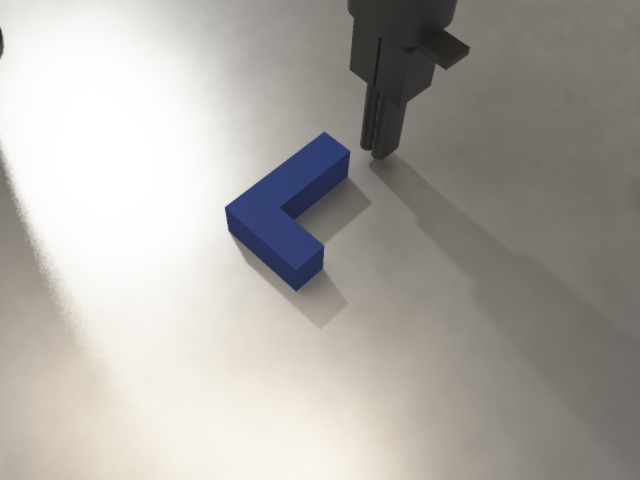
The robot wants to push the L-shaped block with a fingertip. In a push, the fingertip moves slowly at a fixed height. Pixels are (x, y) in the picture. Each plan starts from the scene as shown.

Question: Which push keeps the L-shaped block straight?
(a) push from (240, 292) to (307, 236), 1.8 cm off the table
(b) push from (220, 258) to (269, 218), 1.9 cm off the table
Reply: (b)

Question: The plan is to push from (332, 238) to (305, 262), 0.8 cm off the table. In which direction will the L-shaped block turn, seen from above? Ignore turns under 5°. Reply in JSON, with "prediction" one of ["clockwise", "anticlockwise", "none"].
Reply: {"prediction": "clockwise"}

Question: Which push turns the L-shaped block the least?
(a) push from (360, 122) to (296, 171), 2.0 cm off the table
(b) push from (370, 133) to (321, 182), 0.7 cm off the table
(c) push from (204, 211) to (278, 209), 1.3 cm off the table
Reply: (b)

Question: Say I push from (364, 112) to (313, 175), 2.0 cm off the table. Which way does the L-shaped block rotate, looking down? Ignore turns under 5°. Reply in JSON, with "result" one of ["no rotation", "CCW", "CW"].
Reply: {"result": "no rotation"}

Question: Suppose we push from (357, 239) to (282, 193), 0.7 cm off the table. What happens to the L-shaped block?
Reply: It slides, and turns counterclockwise by about 20° (seen from above).

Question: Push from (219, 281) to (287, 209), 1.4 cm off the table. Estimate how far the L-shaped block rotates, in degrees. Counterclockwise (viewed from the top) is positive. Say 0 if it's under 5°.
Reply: 0

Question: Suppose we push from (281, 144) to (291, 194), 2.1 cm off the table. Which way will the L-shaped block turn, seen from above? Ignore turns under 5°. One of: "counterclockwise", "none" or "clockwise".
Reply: clockwise

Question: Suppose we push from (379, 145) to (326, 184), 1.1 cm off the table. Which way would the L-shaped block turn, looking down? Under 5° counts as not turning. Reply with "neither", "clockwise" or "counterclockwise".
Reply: neither

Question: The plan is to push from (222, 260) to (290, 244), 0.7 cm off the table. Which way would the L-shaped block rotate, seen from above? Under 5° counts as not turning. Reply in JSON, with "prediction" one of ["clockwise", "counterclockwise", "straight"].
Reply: {"prediction": "counterclockwise"}

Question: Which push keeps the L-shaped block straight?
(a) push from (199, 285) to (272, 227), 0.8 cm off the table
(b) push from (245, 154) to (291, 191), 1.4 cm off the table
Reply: (a)
